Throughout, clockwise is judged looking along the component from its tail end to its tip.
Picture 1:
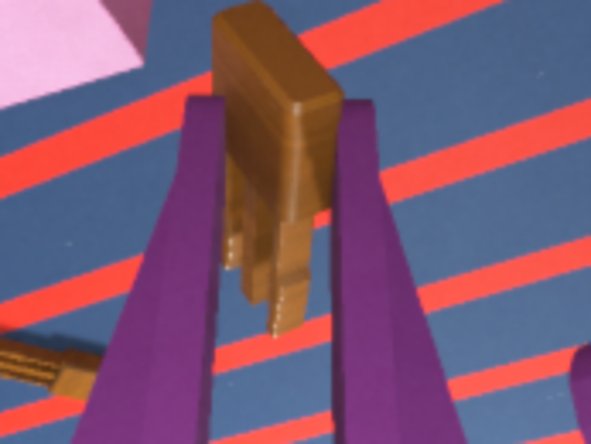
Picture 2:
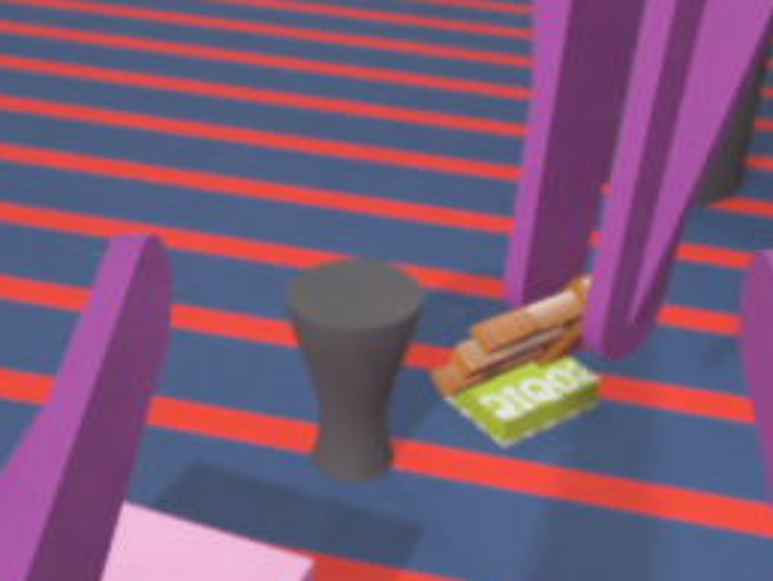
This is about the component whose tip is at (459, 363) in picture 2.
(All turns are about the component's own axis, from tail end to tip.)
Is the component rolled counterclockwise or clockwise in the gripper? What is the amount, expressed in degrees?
Counterclockwise, 30°
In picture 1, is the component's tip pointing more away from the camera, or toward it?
Away
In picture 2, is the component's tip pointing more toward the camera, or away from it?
Toward
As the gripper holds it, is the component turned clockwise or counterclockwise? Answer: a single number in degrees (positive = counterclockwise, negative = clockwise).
+30
